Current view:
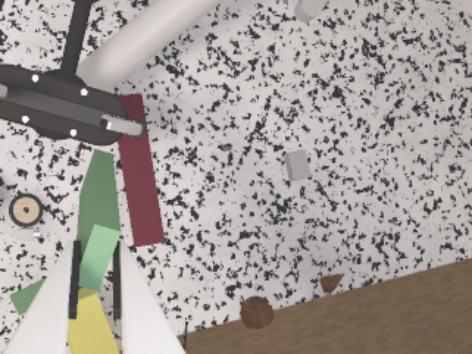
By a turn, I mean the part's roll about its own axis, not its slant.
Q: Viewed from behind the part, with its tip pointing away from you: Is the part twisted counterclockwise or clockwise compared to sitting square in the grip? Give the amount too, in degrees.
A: Clockwise, 18 deg
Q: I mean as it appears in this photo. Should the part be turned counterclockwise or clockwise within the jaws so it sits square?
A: Counterclockwise
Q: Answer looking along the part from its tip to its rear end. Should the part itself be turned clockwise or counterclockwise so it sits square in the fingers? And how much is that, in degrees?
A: Clockwise, 18 deg
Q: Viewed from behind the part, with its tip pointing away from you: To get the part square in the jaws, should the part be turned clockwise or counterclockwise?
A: Counterclockwise
